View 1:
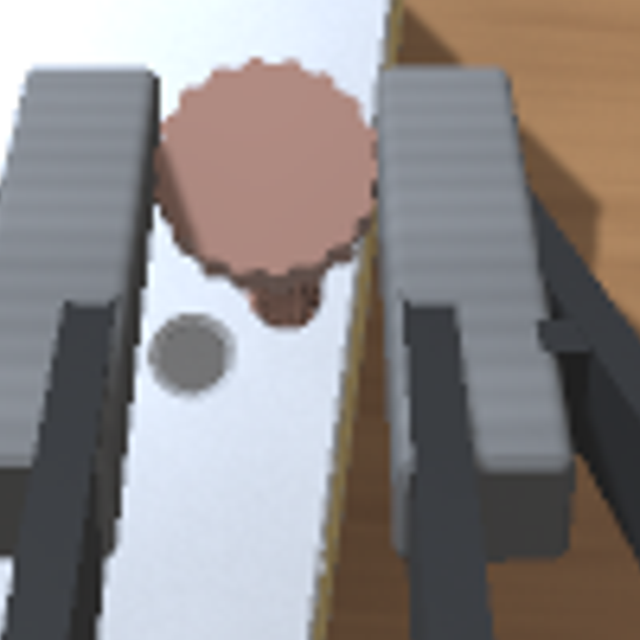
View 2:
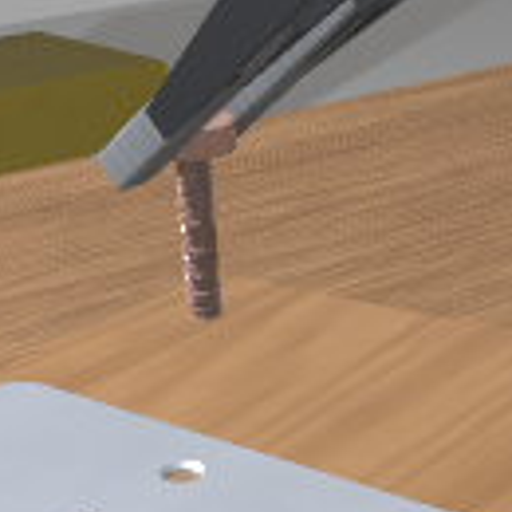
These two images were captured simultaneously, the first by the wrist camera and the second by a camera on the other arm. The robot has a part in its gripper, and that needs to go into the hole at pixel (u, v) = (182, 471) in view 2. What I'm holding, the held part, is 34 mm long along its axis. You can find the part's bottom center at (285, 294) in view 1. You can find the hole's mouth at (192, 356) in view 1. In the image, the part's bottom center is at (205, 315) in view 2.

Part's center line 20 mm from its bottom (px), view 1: (275, 224)
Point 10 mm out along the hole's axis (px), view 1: (186, 329)
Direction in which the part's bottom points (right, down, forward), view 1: [0.03, 0.42, 0.91]
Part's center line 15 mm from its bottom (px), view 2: (198, 231)
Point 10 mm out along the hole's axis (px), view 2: (178, 419)
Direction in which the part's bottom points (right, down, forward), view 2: [0.06, 0.90, 0.43]
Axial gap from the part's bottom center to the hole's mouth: 26.2 mm
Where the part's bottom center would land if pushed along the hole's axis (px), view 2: (215, 453)
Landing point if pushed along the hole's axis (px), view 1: (288, 368)
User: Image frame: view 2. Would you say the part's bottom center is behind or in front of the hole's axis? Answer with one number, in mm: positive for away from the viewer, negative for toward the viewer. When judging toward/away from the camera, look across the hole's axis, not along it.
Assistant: 6.2
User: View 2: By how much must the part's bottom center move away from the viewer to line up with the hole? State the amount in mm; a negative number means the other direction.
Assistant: -6.2
